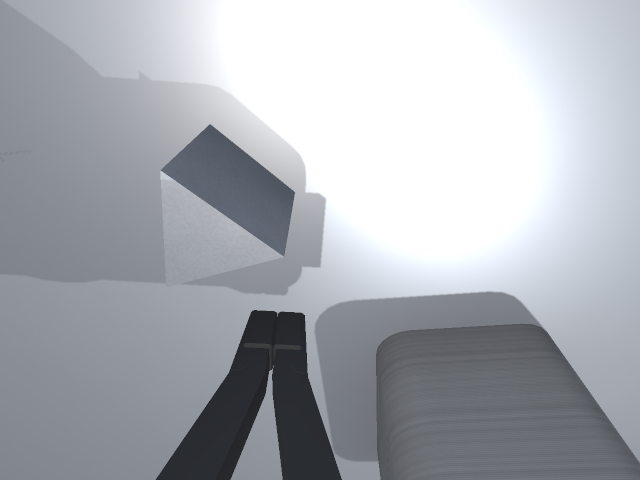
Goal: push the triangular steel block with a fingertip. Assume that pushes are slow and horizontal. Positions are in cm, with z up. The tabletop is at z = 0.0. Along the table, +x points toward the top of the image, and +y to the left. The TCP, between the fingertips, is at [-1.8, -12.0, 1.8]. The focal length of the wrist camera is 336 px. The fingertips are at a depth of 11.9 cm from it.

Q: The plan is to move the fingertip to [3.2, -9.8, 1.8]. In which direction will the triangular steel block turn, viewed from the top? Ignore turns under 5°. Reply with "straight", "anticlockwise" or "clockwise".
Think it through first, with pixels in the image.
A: The push goes from [278, 323] to [185, 193].
In the image, it goes mostly up.
The center of mass is at [224, 206].
The push's line passes left of the center of mass.
Pushing up, left of the center of mass, turns it clockwise.
Answer: clockwise

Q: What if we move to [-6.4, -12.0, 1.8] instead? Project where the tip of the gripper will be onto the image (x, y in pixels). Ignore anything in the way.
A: [285, 397]

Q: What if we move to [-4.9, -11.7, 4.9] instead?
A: [264, 463]
